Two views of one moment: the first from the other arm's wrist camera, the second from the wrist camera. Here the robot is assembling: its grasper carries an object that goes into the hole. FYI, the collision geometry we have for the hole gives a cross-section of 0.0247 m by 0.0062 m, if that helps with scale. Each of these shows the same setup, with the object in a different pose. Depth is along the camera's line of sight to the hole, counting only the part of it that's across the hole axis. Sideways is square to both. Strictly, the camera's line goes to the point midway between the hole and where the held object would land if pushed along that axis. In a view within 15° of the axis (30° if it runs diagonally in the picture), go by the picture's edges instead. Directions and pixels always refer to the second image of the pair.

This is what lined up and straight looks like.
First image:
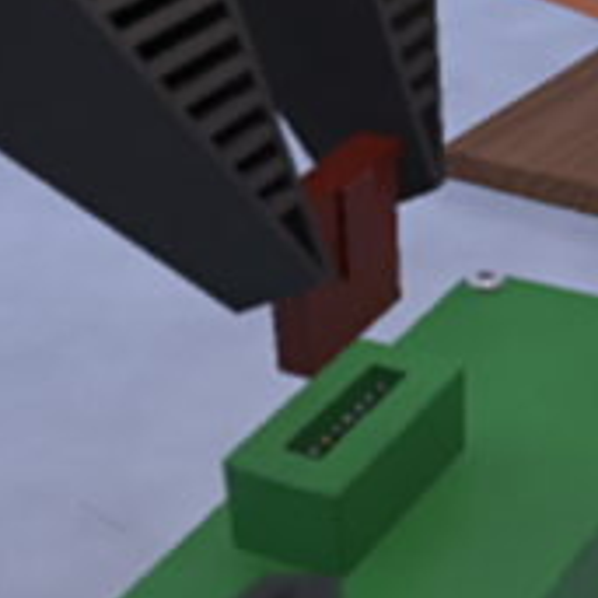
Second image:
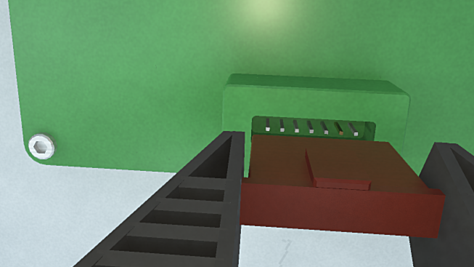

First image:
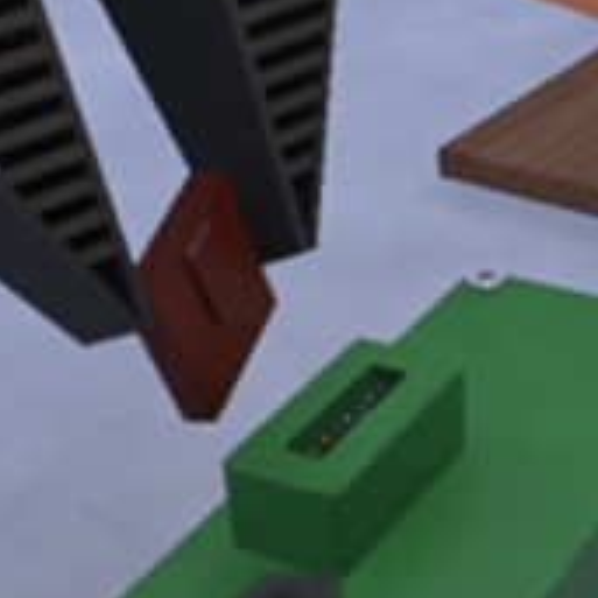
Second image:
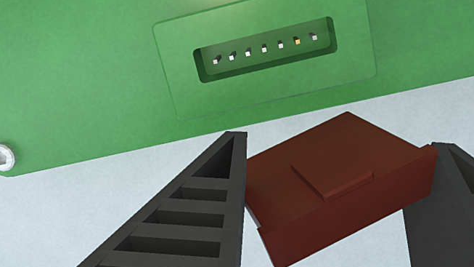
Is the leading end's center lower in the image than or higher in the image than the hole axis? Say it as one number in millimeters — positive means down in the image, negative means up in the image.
17.1
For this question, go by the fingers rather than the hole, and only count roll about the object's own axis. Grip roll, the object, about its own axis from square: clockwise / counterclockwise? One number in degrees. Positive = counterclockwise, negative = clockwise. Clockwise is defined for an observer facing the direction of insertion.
24
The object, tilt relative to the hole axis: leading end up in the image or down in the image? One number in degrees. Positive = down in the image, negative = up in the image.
-1
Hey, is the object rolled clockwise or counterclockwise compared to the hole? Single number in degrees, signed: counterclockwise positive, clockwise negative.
8
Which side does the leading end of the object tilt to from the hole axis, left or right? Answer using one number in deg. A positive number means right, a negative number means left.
-18
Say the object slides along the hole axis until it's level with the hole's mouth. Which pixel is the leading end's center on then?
[291, 145]

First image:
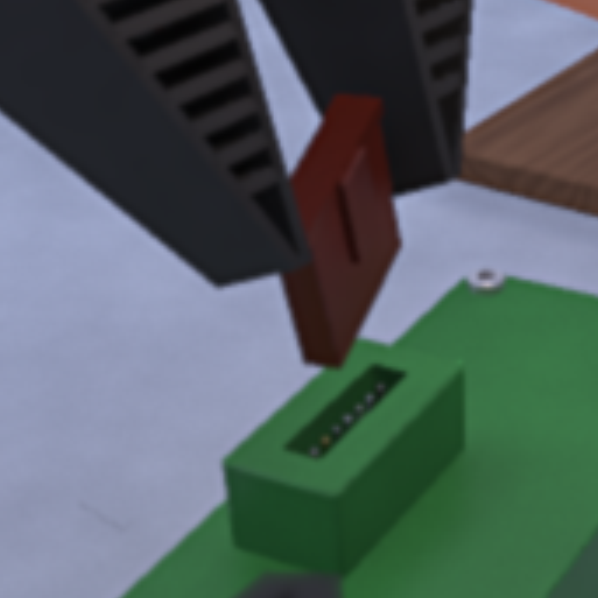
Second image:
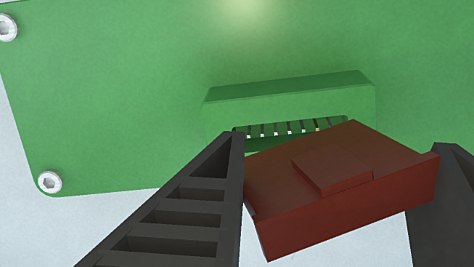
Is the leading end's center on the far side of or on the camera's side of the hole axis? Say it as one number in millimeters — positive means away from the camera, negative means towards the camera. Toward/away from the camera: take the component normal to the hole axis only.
-2.4
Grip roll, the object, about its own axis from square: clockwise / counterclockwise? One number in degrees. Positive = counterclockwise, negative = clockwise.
19
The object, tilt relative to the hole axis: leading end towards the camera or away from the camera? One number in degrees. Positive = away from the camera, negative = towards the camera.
0
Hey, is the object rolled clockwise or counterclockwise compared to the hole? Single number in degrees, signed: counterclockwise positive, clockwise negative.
8
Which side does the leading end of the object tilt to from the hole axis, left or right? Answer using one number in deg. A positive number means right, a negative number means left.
-15
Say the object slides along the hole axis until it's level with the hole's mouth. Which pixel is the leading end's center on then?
[289, 123]

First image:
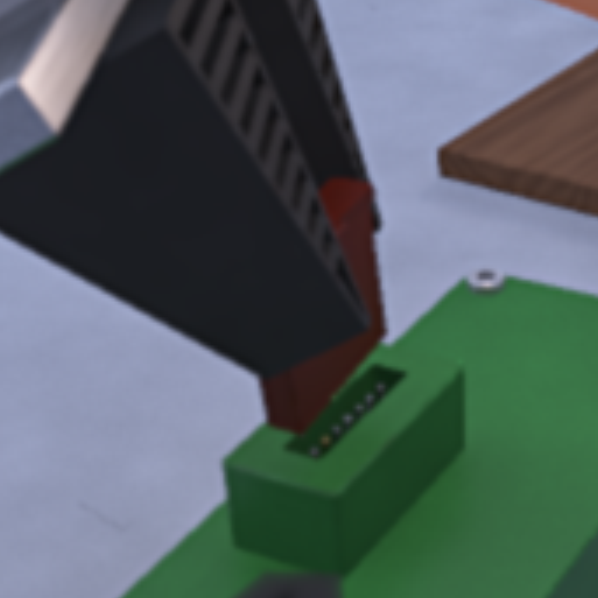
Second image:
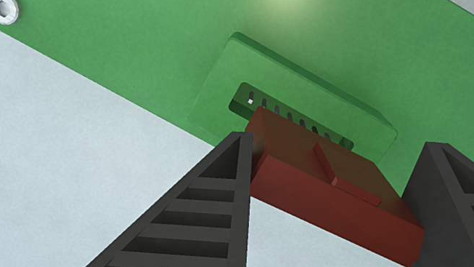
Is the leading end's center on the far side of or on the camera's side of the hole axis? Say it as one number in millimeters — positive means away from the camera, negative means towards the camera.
2.6
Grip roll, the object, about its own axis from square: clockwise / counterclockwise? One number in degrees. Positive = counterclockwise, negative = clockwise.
-26
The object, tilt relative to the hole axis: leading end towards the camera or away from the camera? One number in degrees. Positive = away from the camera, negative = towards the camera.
-5
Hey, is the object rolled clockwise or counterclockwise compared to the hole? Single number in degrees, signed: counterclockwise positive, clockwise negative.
1
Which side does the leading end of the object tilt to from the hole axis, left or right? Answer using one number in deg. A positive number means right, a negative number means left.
-4
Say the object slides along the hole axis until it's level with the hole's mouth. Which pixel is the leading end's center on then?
[307, 135]

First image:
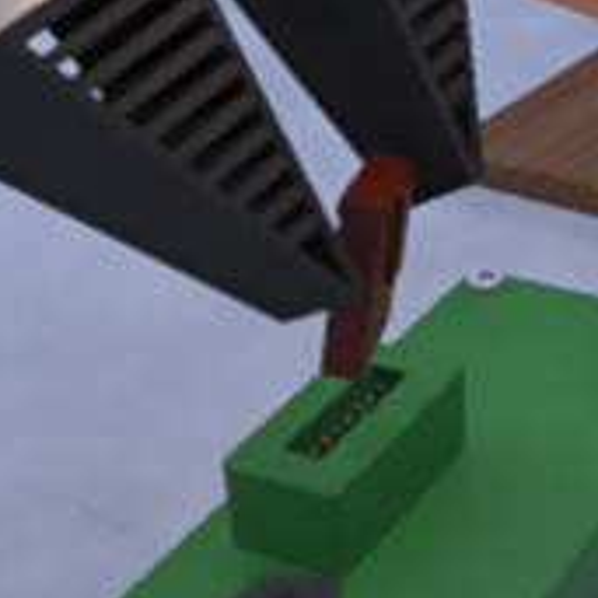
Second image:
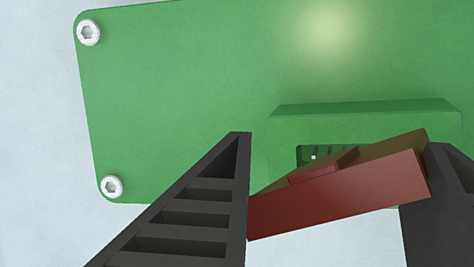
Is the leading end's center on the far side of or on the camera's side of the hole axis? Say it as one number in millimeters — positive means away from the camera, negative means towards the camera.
-2.1
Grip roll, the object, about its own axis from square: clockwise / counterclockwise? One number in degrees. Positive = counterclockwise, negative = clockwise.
26
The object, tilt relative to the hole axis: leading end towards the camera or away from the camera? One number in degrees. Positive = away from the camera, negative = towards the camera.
5
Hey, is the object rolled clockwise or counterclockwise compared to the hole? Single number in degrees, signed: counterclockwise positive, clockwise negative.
20
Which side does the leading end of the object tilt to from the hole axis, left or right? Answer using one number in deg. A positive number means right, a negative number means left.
13
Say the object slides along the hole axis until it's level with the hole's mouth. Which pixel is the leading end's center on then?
[358, 148]
